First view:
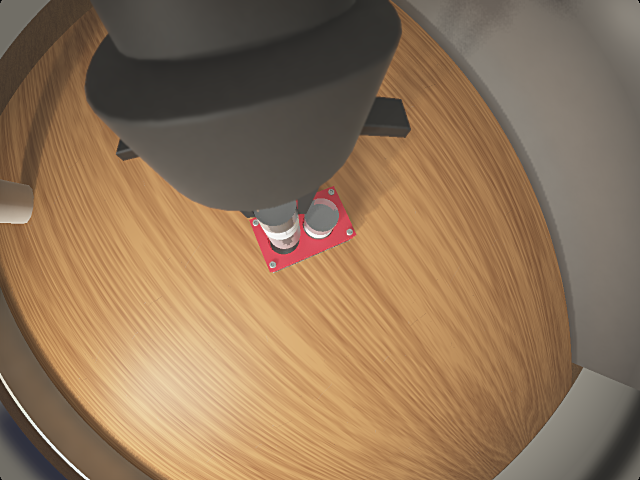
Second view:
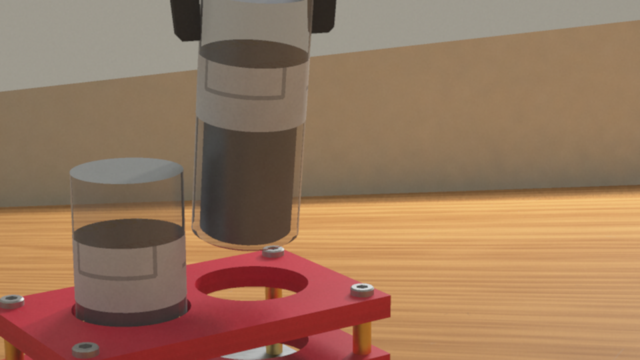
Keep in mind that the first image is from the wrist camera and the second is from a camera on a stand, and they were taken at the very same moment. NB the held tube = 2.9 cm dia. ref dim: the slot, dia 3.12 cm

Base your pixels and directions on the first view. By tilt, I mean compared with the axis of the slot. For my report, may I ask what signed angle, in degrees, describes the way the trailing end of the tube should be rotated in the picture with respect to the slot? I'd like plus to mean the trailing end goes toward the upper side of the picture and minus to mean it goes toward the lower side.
-6°

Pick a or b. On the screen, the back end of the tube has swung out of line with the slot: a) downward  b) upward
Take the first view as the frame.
b

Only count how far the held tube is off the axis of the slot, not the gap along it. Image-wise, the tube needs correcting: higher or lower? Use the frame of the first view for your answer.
Lower

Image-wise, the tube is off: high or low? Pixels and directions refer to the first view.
High

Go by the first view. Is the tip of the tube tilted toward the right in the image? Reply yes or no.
yes

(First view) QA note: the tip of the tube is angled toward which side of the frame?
Right

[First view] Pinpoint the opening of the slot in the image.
(283, 238)

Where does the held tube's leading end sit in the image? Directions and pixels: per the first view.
(284, 233)

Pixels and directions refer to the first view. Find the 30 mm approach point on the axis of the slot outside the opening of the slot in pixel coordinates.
(281, 233)

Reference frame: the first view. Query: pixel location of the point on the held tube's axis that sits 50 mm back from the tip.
(277, 214)

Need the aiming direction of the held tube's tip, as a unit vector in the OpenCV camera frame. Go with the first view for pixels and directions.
[-0.03, 0.25, 0.97]

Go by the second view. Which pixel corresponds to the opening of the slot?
(251, 282)

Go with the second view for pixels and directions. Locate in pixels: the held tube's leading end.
(244, 232)

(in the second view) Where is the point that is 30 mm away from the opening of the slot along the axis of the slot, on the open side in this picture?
(250, 176)

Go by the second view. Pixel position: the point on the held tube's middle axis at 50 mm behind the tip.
(254, 53)

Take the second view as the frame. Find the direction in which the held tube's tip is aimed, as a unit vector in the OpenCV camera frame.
[-0.06, 0.94, 0.33]

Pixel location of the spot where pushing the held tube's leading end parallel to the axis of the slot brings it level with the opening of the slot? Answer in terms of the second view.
(245, 285)

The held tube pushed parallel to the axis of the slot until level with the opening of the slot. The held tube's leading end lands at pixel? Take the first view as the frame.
(285, 236)

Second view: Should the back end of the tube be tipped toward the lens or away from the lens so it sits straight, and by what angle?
Away from the lens, 6°

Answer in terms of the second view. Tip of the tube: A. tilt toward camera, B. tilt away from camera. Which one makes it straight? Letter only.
A

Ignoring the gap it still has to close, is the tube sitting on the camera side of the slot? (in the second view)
Yes
